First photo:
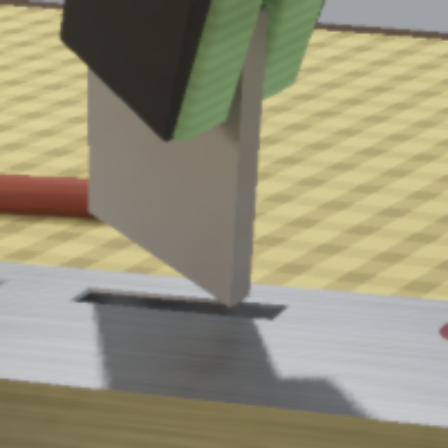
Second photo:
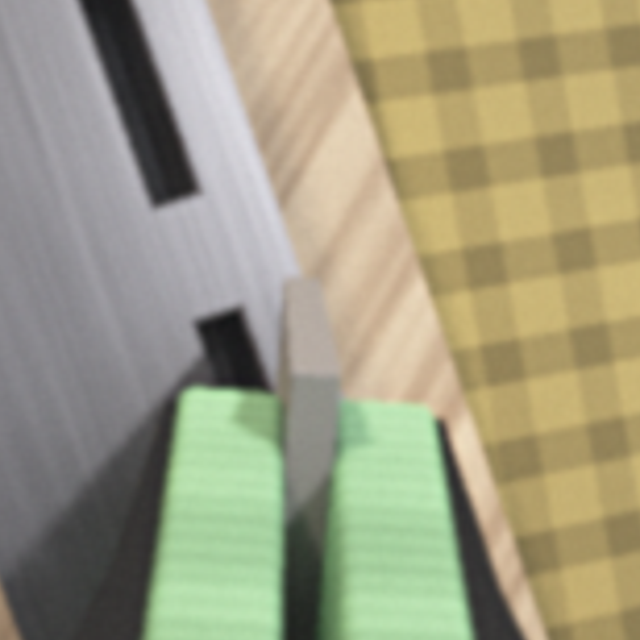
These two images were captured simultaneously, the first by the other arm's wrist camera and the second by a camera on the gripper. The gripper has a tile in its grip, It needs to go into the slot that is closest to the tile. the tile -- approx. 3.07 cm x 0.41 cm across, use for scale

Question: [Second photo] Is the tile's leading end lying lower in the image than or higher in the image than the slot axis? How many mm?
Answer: 3.9 mm higher

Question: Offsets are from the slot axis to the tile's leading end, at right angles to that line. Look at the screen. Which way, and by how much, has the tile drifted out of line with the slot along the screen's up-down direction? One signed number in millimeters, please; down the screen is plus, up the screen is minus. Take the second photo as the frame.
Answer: -3.9 mm

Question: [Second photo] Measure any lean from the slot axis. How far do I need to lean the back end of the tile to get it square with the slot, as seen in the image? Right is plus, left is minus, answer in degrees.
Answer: 11°

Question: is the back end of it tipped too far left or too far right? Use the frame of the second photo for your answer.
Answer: left

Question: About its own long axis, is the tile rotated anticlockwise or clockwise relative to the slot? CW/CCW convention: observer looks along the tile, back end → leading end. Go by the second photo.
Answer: Clockwise

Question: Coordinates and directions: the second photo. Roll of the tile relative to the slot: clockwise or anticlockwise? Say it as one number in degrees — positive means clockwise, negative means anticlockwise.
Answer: +22

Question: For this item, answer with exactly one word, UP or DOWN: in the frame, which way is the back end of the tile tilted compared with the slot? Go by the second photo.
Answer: DOWN
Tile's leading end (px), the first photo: (167, 254)
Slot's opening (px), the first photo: (178, 303)
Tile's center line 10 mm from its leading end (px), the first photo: (169, 198)
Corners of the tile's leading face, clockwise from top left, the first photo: (88, 212), (108, 202), (249, 296), (229, 308)
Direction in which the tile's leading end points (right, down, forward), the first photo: [-0.06, 0.67, 0.74]
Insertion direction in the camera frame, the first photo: [0.04, 0.88, 0.47]
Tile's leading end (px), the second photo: (291, 405)
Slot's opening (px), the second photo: (262, 439)
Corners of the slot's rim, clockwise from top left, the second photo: (196, 322), (239, 308), (327, 553), (285, 570)
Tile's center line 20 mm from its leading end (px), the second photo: (295, 454)
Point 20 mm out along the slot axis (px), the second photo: (298, 435)
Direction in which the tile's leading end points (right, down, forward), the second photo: [-0.04, -0.32, 0.95]
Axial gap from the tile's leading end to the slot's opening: 6.3 mm
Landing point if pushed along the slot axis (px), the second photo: (281, 408)
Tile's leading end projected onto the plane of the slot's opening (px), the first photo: (170, 294)

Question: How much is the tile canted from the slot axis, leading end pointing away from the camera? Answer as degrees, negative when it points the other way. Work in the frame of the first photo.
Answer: +20
